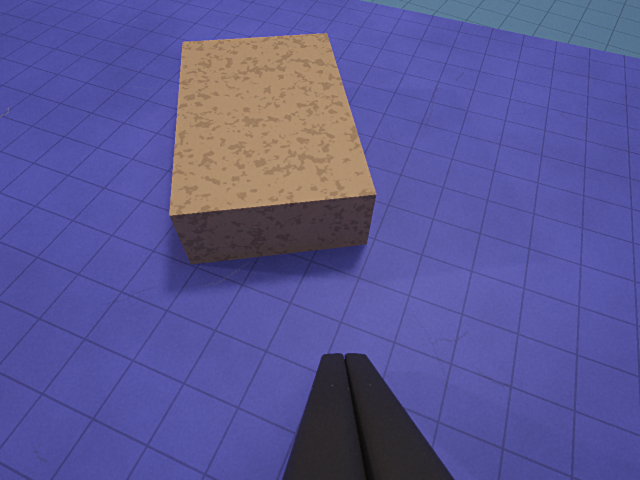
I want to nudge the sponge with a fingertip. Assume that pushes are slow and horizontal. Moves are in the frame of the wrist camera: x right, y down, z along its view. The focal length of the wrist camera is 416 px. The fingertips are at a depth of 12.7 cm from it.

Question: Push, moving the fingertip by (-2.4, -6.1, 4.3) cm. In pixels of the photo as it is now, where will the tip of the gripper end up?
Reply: (279, 178)

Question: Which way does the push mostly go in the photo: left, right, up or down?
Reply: up

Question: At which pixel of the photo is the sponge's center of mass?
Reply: (267, 134)

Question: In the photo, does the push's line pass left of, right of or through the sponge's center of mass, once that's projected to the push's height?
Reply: Through it

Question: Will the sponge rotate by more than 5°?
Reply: No

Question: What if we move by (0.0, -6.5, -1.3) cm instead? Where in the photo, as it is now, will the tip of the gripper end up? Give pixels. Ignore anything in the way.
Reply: (346, 135)

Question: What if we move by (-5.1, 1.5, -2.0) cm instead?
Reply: (147, 441)
